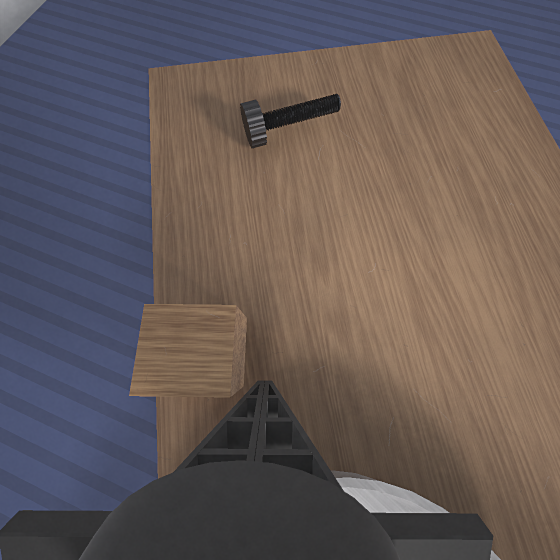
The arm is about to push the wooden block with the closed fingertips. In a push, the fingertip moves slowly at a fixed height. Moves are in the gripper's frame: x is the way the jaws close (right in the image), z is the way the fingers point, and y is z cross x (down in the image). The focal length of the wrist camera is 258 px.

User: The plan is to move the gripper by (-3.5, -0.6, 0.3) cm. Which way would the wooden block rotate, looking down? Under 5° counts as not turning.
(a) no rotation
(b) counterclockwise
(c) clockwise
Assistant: c

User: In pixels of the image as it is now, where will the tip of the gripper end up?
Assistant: (201, 379)

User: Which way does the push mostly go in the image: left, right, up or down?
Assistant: left

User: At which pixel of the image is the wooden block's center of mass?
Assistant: (199, 349)

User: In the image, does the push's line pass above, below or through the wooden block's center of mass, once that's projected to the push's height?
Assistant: Below it
